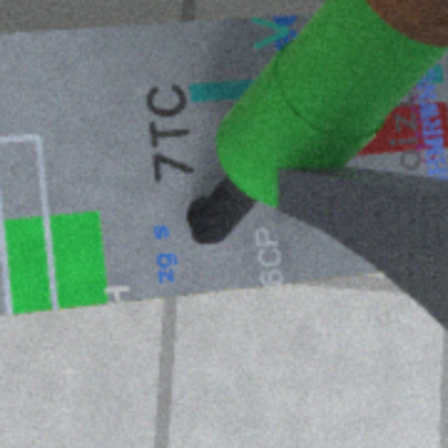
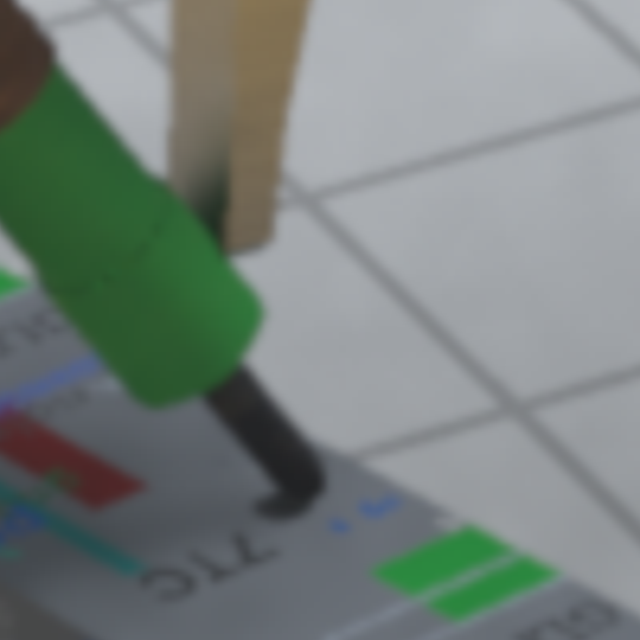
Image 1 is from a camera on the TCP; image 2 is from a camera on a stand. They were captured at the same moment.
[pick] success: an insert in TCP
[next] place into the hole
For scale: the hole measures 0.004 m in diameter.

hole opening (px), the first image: [206, 217]
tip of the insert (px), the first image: [200, 236]
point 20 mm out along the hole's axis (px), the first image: [299, 210]
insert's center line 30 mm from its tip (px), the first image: [364, 49]
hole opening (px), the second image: [283, 505]
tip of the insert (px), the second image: [315, 491]
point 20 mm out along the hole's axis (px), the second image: [257, 229]
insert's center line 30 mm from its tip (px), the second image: [54, 176]
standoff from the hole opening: 1 mm
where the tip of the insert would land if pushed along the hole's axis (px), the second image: [316, 502]
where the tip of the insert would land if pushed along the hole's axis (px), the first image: [196, 236]

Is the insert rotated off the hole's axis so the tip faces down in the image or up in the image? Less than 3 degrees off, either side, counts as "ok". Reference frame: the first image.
down

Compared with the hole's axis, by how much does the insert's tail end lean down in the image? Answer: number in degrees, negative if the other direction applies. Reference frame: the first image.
-28.2

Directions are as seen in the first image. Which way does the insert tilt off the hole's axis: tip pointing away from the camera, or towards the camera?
towards

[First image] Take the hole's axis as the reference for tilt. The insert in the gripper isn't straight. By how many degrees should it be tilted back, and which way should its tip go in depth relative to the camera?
9.6°, tip away from the camera

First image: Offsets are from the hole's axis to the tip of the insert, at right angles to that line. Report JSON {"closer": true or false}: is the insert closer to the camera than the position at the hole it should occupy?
{"closer": true}

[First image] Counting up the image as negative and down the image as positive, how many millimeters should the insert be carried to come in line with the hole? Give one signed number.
-2 mm

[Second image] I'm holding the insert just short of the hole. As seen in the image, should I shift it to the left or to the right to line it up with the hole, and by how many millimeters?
To the left, 2 mm

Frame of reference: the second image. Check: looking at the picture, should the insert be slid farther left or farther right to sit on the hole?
Farther left

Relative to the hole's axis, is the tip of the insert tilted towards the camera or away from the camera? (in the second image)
away

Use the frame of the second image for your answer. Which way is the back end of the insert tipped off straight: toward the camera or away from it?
The back end is tipped toward the camera.
